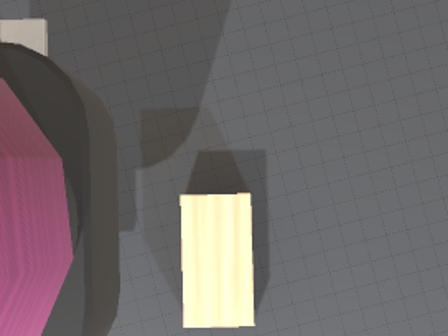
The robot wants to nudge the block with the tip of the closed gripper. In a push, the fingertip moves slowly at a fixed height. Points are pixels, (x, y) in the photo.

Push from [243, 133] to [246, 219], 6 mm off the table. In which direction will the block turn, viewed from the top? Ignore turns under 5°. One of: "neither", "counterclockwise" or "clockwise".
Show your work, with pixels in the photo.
In the photo, it goes mostly down.
The center of mass is at [218, 259].
The push's line passes right of the center of mass.
Pushing down, right of the center of mass, turns it clockwise.
Answer: clockwise
